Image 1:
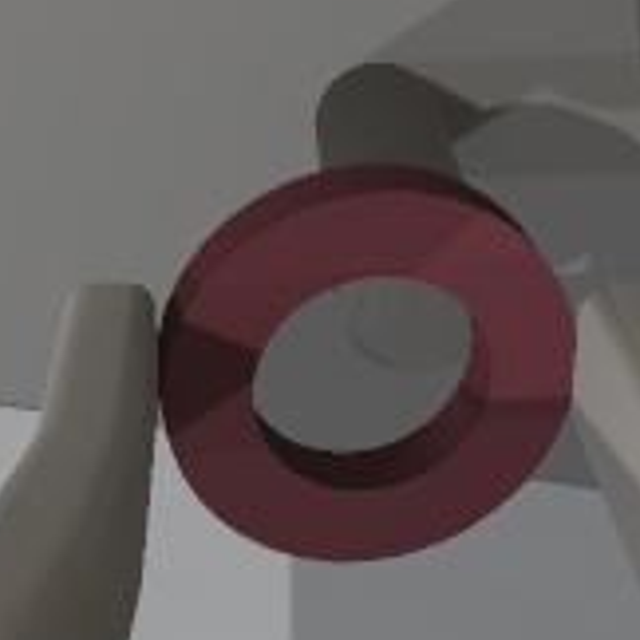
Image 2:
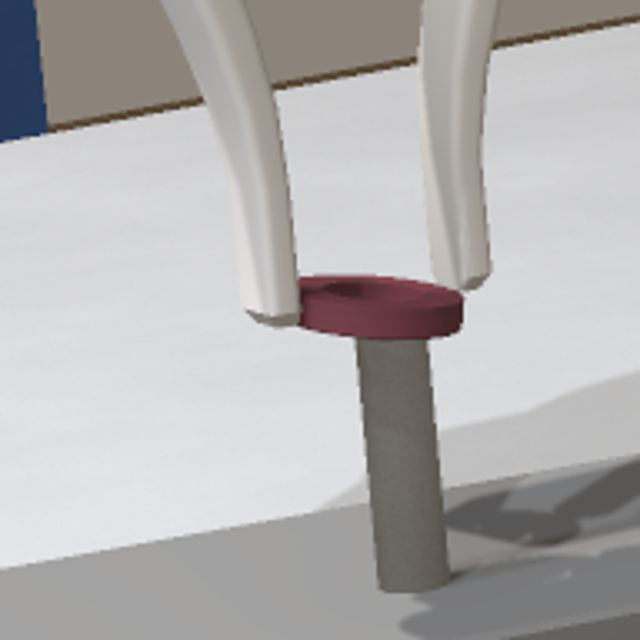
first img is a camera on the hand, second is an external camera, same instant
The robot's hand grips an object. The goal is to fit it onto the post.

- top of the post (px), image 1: (418, 299)
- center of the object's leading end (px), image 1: (357, 350)
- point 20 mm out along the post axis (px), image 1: (458, 469)
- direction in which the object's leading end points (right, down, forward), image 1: [-0.15, -0.44, 0.89]
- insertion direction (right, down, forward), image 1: [0.00, -0.39, 0.92]
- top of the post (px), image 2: (390, 334)
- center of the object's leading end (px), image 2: (372, 323)
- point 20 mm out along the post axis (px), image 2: (376, 184)
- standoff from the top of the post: 0.0026 m
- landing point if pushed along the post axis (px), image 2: (373, 342)
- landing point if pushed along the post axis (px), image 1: (354, 332)
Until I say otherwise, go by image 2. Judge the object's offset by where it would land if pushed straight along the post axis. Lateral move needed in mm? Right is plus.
2.3 mm
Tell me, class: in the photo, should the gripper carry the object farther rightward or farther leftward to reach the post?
It should carry it farther rightward.
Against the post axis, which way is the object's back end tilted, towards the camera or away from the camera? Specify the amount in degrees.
away, 1°
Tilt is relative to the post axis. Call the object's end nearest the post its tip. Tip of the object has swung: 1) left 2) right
1
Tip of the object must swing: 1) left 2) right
2
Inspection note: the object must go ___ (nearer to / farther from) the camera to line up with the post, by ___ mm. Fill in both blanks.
Farther from, 3.5 mm
